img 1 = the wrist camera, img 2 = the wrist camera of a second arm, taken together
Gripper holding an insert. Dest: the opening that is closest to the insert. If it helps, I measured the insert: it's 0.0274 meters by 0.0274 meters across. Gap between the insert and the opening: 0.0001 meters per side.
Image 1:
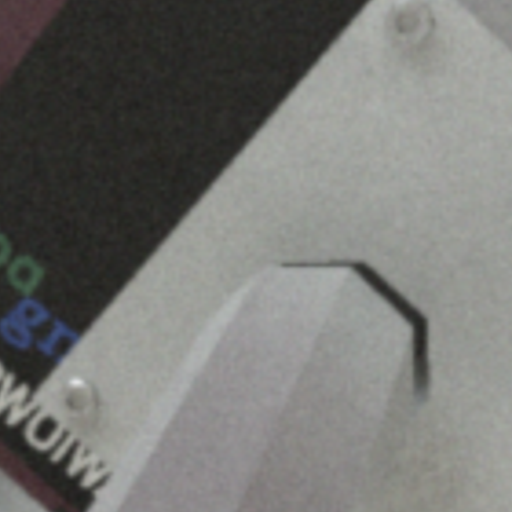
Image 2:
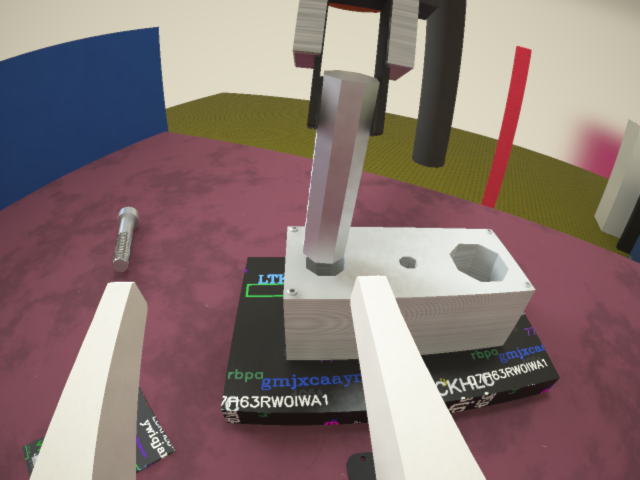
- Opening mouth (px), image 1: (328, 360)
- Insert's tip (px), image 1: (309, 364)
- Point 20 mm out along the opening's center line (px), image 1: (301, 403)
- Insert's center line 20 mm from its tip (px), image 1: (281, 427)
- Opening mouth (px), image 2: (325, 262)
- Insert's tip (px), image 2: (323, 249)
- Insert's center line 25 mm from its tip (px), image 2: (328, 219)
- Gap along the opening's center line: 11 mm
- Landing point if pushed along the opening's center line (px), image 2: (322, 261)
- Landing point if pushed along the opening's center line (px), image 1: (324, 343)
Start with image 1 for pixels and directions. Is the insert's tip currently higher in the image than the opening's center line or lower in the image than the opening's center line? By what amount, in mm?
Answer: 2 mm higher
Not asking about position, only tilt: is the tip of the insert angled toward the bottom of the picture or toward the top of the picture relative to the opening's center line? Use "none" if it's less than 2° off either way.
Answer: Up
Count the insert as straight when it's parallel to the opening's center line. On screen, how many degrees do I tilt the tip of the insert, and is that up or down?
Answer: 6°, down
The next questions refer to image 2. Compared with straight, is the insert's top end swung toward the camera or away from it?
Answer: The top end is swung toward the camera.
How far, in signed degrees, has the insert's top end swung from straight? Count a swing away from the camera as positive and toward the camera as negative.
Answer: -4°
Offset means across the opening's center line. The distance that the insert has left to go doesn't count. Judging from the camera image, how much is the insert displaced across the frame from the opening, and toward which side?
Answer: 2 mm toward the left
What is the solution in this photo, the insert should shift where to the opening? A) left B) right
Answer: B
